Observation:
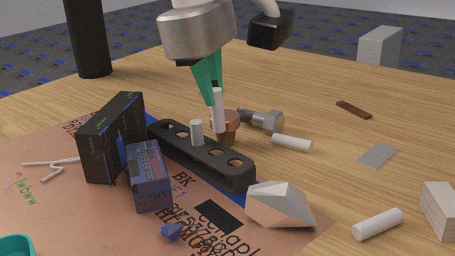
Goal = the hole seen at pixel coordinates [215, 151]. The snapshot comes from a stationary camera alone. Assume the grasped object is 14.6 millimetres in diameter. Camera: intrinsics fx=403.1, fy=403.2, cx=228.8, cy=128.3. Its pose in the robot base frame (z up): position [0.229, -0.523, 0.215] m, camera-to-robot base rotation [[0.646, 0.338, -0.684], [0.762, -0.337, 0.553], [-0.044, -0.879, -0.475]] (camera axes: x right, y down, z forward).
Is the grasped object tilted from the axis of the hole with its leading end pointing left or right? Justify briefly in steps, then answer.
Leading end at (219, 130)
30 mm back along its center line: (216, 106)
If it were straight, that would be at (218, 106)
The difference has a component of 1.2 px left
At about 0.91 px/mm, that's 1.2 / 0.91 = 1.3 mm
Its back end leans asin(1.3 / 30) = 2° that way, so its leading end points right
Answer: right
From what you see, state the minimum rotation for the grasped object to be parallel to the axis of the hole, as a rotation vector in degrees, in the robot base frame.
[-1, 3, 0]
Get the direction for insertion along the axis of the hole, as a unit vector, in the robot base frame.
[0.00, 0.00, -1.00]
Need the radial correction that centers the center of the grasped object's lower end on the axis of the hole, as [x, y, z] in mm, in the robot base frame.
[6.2, -12.3, 0.0]
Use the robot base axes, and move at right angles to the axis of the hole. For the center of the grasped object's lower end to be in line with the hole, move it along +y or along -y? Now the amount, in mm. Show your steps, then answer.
Move right ≈ -6.1 mm, along [0.60, 0.80, 0.00]
Move to the far side ≈ -12.3 mm, along [-0.80, 0.60, 0.00]
y: -6.1 × 0.8 + -12.3 × 0.6 = -12.3 mm
Answer: 12.3 mm -y
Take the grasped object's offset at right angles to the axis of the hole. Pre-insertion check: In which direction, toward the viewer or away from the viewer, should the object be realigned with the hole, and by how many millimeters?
Toward the viewer, 12.3 mm
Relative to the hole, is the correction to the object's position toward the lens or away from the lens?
Toward the lens
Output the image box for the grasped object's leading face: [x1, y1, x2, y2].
[213, 128, 225, 133]
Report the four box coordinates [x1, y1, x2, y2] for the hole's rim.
[207, 147, 223, 156]
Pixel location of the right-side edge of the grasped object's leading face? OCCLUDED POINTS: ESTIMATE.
(225, 130)
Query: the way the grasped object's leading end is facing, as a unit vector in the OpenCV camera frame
[0.09, 0.89, 0.44]
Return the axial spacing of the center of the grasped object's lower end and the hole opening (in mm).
19.9
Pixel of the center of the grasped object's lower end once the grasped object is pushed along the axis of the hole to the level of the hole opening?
(220, 145)
